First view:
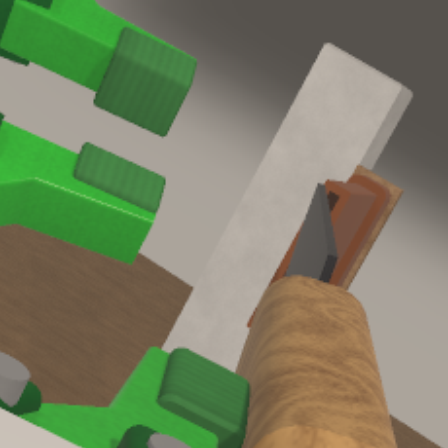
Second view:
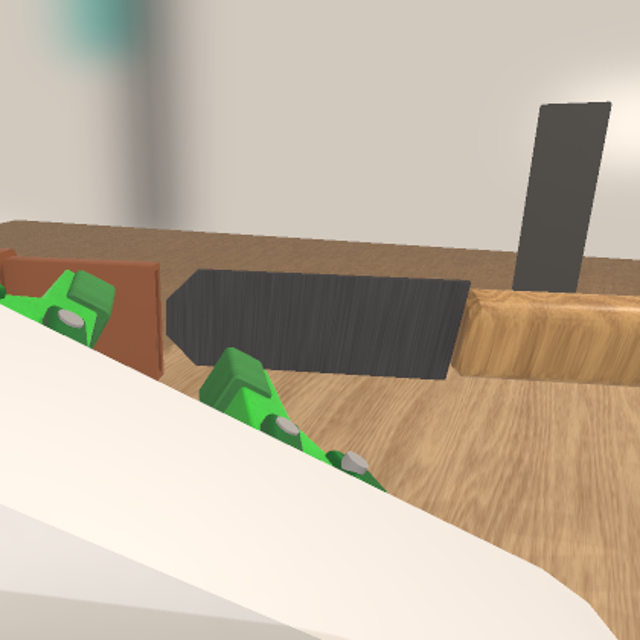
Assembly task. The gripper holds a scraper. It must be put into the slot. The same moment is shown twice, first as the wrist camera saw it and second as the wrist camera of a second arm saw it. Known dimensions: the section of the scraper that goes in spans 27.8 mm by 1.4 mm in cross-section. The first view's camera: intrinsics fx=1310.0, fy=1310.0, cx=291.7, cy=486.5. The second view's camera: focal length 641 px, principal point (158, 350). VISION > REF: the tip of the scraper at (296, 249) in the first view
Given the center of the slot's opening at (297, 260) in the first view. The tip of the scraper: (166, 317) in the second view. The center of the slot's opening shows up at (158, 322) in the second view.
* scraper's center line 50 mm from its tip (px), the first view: (297, 312)
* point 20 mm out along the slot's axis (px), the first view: (278, 265)
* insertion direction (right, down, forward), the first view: [0.17, -0.21, 0.96]
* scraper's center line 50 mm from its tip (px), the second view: (362, 327)
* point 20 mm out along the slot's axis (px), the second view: (231, 328)
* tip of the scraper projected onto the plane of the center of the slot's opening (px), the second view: (156, 316)
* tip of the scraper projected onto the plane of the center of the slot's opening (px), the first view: (298, 248)

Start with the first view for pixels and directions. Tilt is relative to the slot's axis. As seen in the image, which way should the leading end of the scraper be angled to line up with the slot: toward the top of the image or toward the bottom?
bottom

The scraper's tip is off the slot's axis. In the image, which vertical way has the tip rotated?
Up

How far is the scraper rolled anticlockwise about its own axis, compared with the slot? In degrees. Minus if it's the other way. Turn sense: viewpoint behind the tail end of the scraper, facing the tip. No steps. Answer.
10.0

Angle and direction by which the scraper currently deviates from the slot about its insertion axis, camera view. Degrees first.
10.0° counterclockwise

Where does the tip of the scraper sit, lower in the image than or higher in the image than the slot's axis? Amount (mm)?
higher, 2 mm

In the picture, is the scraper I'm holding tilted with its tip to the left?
Yes

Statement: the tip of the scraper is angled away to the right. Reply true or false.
false

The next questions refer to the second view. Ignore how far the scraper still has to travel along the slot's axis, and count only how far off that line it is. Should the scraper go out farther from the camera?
Yes
